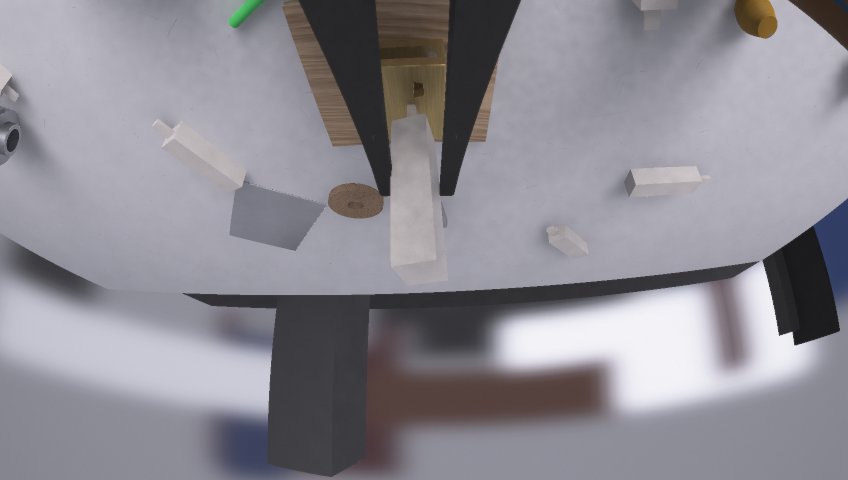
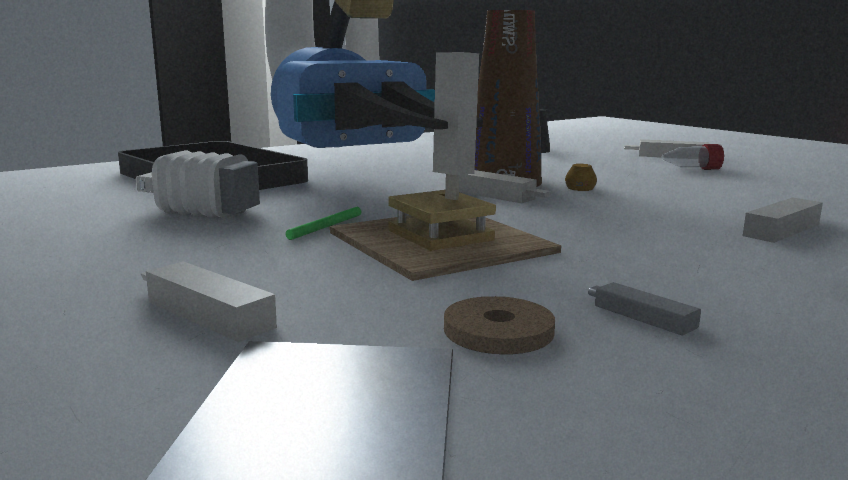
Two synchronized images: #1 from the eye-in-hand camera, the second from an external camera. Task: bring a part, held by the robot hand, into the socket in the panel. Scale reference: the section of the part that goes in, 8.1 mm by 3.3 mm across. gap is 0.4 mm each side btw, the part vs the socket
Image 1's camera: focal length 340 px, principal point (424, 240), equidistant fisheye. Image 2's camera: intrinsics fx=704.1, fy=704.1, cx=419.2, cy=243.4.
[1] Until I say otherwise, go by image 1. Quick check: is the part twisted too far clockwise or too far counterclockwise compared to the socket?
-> counterclockwise

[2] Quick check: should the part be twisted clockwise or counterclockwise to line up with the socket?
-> clockwise

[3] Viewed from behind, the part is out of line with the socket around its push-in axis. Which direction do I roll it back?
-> Clockwise

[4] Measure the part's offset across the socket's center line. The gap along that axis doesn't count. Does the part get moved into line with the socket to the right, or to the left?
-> right

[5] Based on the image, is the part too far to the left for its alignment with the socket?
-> Yes

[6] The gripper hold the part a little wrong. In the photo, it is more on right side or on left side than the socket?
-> Left side

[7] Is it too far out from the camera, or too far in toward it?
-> Too far out from the camera, 11.6 mm.

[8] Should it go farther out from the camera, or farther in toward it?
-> Farther in toward the camera, 11.6 mm.

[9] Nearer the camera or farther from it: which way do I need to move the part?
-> Nearer the camera.

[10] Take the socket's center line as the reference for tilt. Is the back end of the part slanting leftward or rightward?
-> It slants rightward.

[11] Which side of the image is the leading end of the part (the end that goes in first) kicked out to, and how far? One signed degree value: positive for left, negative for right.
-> 2.8°

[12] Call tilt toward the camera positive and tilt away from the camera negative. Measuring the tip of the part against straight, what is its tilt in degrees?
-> -3.3°

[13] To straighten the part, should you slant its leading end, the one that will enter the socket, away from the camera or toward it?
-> toward

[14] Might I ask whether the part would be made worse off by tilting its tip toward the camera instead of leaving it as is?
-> No
